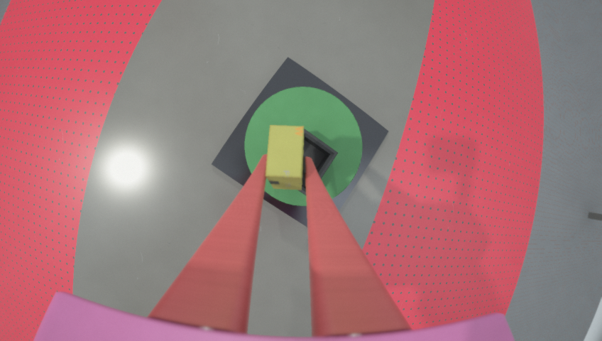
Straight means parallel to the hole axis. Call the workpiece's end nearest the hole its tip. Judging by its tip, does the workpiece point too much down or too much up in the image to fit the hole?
down
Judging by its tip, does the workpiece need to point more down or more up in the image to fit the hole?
up
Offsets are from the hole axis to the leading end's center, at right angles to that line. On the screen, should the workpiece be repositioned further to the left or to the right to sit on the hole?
It should be repositioned further to the right.
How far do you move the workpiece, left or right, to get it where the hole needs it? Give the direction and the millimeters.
17 mm right
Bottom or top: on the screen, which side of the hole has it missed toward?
bottom
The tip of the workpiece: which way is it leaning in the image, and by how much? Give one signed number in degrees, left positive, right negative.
-9°
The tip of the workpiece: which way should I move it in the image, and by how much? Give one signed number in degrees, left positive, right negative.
9°
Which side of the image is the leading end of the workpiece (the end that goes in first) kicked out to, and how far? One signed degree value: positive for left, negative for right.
-9°
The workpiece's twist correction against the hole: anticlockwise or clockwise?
The twist correction is clockwise.
